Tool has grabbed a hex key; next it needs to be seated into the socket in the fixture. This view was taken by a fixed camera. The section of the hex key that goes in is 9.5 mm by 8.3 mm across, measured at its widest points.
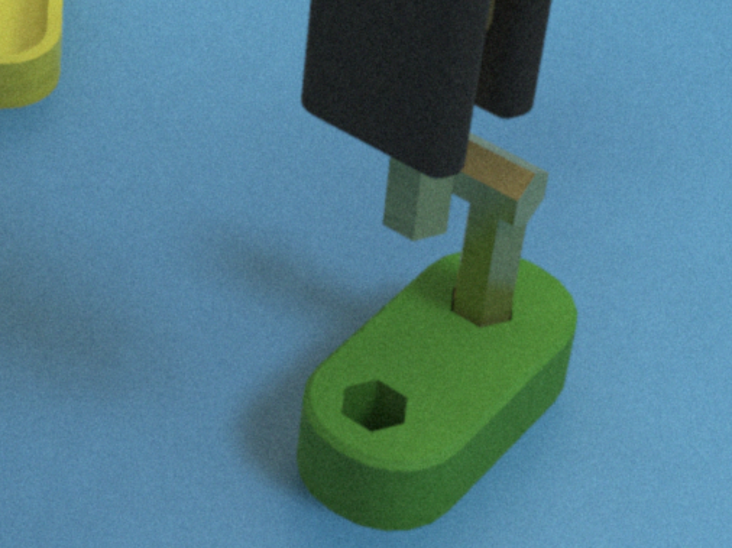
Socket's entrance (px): (374,405)
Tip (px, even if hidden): (415,219)
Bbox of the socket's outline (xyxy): [341, 380, 407, 431]
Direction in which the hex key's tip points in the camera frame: [0.02, 0.79, 0.61]
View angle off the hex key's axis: 47 degrees
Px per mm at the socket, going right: 7.2
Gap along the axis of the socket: 38.3 mm
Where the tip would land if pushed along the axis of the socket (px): (386,421)
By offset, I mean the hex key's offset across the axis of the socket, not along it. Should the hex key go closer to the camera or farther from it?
Farther
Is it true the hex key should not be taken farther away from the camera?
No
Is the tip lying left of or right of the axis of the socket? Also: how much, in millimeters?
Right, 2.0 mm
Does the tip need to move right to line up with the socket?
No
